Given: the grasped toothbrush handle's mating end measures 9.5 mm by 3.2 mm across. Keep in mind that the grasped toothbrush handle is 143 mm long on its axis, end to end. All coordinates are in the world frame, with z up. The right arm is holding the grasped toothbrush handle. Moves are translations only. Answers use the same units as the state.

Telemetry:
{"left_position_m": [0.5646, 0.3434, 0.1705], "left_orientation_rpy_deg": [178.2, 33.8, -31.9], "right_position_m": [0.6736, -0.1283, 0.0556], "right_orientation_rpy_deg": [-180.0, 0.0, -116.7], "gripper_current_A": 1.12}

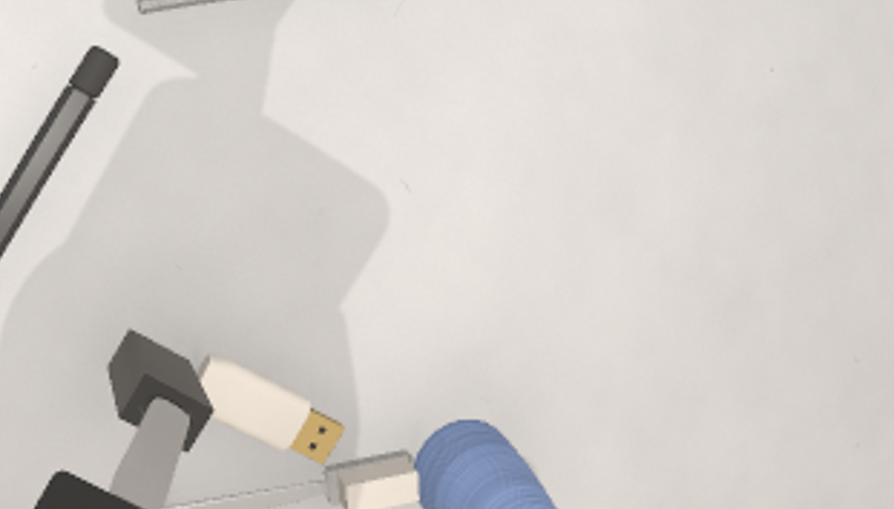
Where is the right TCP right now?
[0.6736, -0.1283, 0.0556]
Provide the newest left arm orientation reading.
[178.2, 33.8, -31.9]
